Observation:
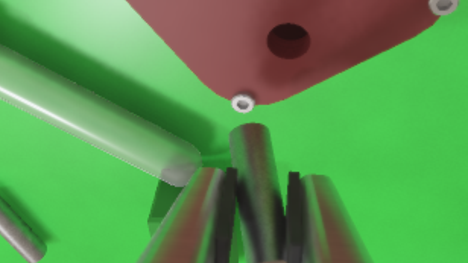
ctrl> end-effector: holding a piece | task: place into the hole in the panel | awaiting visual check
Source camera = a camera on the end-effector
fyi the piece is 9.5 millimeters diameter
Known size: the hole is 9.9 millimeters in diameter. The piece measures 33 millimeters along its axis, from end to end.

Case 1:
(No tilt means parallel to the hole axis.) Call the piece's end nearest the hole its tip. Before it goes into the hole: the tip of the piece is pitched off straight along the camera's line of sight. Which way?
Toward the lens
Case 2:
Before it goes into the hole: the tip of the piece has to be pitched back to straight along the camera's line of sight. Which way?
Away from the lens
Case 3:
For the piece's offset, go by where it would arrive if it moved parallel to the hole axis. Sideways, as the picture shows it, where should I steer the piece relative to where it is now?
Further right
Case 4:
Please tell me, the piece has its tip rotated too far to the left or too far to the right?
Too far to the left.
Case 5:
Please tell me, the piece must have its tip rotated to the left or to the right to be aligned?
To the right.
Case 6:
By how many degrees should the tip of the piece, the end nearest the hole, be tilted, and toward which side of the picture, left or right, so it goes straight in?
14° to the right
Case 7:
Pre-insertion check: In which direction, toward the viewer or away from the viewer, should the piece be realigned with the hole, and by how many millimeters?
Toward the viewer, 17.0 mm
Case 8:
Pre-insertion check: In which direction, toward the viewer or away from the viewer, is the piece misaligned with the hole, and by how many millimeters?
Away from the viewer, 17.0 mm
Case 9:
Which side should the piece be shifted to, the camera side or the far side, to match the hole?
The camera side, 17.0 mm.
